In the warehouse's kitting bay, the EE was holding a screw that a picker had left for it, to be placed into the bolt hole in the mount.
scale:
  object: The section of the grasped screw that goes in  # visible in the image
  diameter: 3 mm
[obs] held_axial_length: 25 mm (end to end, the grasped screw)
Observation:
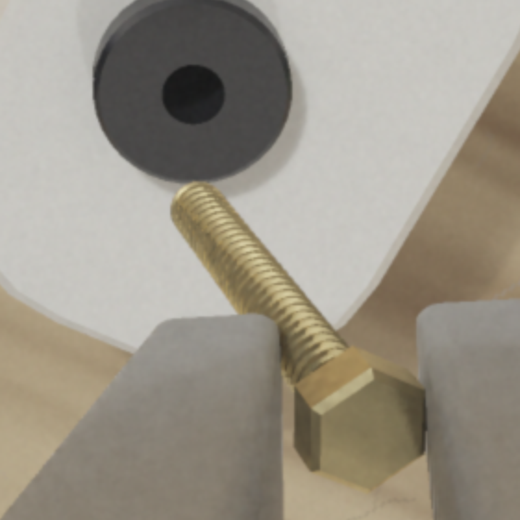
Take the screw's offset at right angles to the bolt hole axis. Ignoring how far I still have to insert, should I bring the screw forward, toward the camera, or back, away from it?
I should bring it back.

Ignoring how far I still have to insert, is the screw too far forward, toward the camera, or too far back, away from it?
It's too far forward.

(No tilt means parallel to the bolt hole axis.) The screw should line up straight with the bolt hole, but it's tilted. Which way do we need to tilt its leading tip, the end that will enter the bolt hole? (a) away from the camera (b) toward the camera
b

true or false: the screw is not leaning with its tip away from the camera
false

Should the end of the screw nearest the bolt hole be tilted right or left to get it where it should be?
right

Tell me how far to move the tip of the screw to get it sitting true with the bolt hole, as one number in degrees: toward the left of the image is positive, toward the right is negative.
-12.9°
